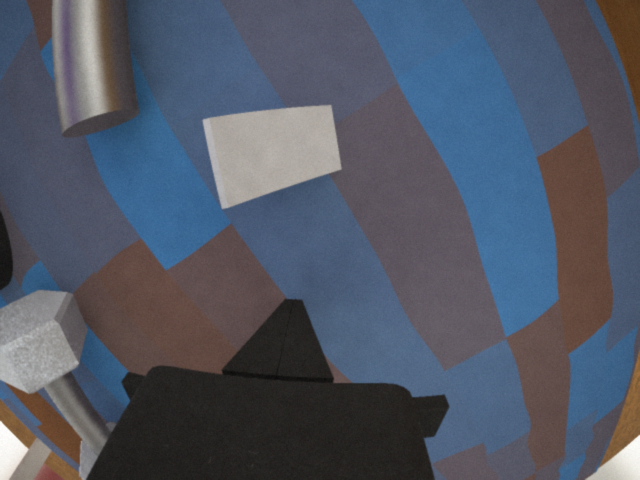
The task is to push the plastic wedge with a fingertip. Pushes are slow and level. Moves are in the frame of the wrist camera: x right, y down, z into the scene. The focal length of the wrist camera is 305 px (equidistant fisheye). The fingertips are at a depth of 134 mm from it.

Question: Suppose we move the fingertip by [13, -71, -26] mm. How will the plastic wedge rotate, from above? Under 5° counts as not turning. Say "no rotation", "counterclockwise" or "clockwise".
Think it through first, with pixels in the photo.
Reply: The push goes from [293, 313] to [324, 136].
In the photo, it goes mostly up.
The center of mass is at [272, 149].
The push's line passes right of the center of mass.
Pushing up, right of the center of mass, turns it counterclockwise.
Answer: counterclockwise

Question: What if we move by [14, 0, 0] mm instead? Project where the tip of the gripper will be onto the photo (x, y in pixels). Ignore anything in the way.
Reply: [325, 313]
